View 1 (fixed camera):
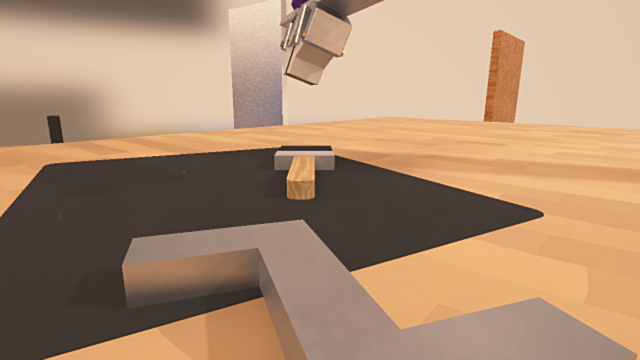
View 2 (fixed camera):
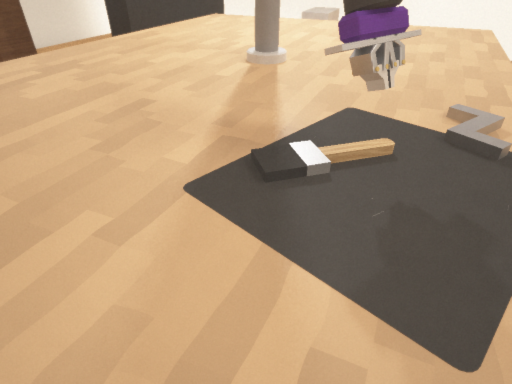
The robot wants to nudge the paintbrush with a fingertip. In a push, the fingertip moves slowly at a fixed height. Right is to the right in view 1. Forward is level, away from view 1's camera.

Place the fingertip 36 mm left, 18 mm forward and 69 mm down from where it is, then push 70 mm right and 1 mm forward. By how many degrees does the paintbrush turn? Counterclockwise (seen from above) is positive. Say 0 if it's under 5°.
39
